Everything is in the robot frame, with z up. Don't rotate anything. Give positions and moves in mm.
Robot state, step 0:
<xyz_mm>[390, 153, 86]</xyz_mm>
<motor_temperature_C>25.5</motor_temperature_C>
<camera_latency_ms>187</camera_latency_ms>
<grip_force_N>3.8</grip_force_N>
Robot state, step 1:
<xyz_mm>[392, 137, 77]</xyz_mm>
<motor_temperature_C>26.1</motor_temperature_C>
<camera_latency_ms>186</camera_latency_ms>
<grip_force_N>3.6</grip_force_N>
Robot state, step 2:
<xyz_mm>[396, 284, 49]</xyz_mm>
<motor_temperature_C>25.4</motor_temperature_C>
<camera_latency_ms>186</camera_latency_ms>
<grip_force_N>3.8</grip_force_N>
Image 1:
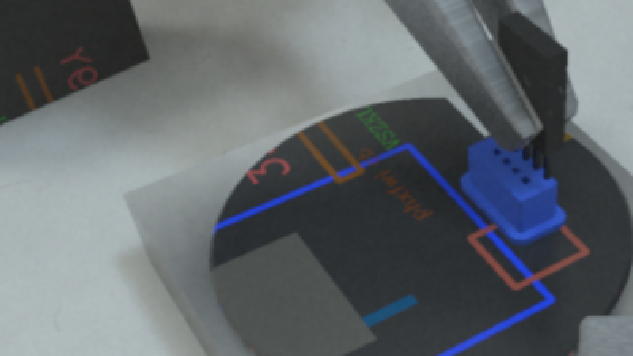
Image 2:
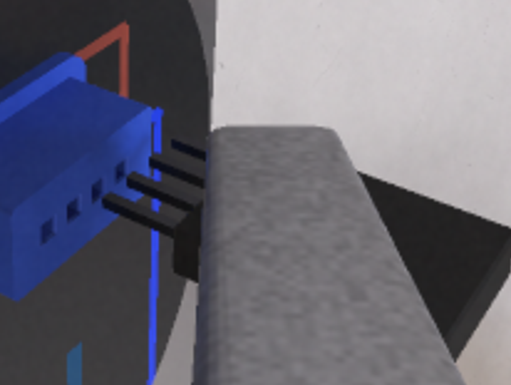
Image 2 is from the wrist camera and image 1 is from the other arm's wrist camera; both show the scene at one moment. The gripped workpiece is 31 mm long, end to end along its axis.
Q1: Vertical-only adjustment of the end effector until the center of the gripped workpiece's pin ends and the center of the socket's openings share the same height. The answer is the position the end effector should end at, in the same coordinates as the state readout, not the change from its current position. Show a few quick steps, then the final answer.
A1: Now at [396, 284, 49]
Move by [0, 0, -3]
x: 396 + 0 = 396
y: 284 + 0 = 284
z: 49 - 3 = 46
So: [396, 284, 46]
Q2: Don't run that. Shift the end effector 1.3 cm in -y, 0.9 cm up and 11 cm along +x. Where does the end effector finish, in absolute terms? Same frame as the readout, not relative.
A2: [506, 271, 58]
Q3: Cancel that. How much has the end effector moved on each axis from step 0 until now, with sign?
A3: [6, 131, -37]
